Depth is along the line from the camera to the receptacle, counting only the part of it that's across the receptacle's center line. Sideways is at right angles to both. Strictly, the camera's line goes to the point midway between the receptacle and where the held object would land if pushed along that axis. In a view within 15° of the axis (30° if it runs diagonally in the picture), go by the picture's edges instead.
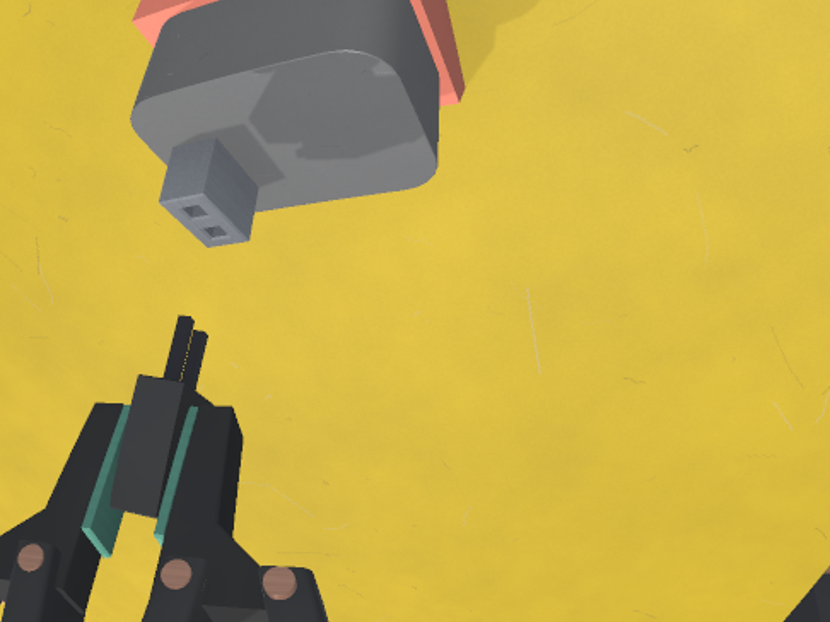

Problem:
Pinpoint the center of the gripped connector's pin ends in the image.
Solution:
(194, 325)
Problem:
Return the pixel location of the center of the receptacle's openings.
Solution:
(204, 223)
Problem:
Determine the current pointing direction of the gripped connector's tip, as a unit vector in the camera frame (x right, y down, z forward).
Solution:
[0.15, -0.94, 0.31]
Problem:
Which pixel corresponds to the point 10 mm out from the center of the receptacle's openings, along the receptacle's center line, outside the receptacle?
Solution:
(195, 268)
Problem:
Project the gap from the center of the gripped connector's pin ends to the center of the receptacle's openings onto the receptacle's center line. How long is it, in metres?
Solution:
0.021 m
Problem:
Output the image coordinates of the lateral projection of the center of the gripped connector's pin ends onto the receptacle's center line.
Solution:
(186, 322)
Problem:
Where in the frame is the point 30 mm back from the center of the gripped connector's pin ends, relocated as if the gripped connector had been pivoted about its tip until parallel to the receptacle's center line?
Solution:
(171, 485)
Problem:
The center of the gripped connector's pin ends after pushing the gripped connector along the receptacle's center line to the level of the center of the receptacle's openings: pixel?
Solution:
(212, 227)
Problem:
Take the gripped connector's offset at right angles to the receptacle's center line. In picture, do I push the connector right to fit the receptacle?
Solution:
No
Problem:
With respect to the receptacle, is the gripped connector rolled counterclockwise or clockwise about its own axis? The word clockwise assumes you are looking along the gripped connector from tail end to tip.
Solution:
clockwise
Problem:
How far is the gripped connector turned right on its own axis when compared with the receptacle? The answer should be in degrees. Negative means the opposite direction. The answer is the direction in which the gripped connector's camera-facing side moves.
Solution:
14
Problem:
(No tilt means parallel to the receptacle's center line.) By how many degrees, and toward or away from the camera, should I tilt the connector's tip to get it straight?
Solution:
6 degrees, away from the camera.
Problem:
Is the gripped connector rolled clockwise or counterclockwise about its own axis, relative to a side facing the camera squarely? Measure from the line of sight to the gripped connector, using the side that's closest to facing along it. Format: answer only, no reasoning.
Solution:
counterclockwise
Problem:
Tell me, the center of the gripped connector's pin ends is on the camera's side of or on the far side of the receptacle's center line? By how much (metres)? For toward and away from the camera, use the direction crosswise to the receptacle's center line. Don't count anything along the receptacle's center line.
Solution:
far side, 0.001 m
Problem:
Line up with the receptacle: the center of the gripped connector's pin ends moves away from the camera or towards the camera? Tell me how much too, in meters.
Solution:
towards, 0.001 m
